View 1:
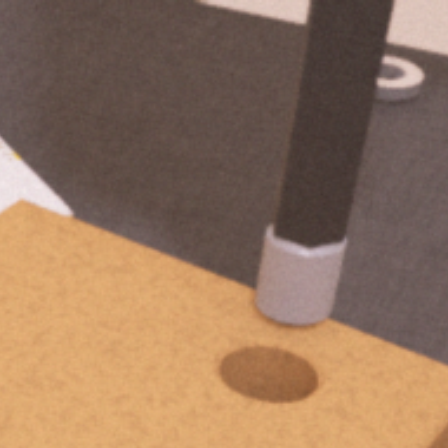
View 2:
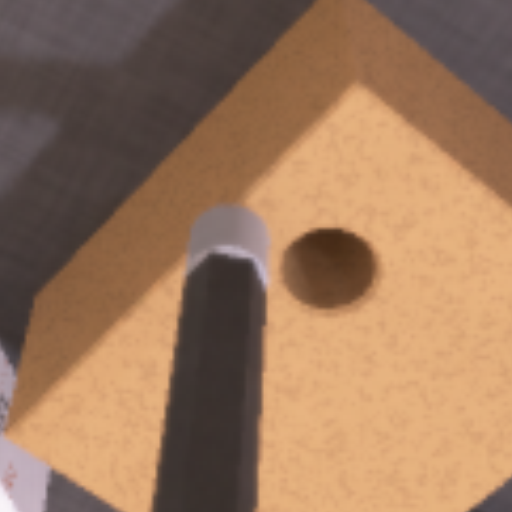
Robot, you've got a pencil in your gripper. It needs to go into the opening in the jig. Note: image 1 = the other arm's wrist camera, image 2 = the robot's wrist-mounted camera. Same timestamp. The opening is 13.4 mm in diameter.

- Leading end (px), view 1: (292, 310)
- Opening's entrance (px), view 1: (269, 369)
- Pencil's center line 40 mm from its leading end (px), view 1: (347, 22)
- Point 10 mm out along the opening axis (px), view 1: (282, 305)
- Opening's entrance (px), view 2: (328, 272)
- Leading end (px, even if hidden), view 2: (230, 235)
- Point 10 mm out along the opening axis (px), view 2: (332, 313)
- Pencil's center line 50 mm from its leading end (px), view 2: (206, 484)
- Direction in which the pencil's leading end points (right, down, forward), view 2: [0.05, -0.49, 0.87]
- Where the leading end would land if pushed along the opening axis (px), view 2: (230, 233)
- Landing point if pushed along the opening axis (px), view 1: (291, 312)
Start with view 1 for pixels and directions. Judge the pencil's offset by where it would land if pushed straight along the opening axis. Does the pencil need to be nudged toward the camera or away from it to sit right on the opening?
Toward it
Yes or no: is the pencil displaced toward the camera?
No
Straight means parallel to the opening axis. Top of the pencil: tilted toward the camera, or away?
Away
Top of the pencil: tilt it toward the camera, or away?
Toward
